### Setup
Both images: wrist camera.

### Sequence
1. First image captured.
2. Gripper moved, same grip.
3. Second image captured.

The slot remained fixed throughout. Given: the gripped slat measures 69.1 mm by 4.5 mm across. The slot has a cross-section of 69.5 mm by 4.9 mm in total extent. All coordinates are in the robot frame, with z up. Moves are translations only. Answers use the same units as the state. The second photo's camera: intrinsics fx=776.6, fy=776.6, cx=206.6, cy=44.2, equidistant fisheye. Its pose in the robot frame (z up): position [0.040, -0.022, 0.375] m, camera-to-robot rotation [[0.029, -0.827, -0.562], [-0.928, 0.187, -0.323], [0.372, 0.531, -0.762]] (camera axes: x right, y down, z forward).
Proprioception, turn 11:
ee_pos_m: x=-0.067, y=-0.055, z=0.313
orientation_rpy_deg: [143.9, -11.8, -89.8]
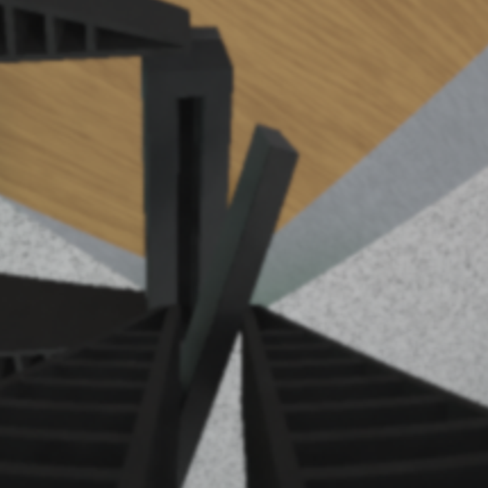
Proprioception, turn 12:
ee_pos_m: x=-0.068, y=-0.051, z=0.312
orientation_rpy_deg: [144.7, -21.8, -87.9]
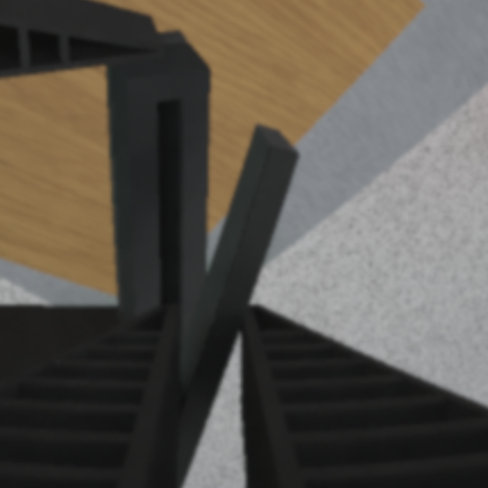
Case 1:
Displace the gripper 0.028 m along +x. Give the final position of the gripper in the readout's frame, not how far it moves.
x=-0.040, y=-0.051, z=0.312
